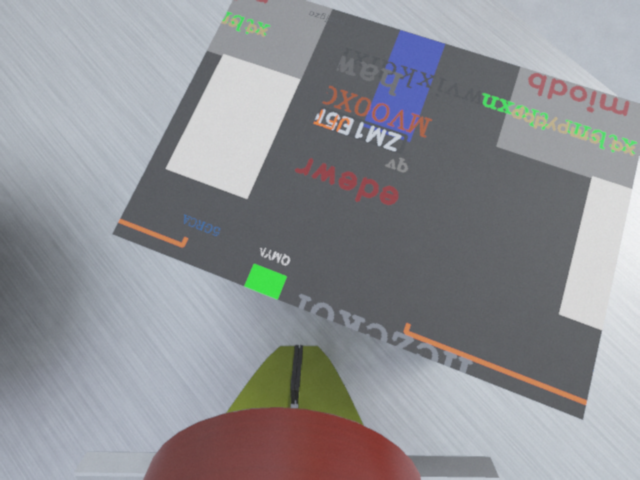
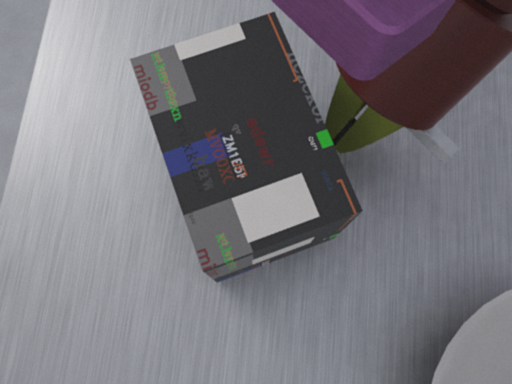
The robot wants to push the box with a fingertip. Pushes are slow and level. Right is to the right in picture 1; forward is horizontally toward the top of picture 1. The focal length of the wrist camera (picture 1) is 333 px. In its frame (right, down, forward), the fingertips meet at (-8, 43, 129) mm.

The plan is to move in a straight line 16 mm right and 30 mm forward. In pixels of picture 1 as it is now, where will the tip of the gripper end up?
(339, 273)

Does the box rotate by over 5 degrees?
No.
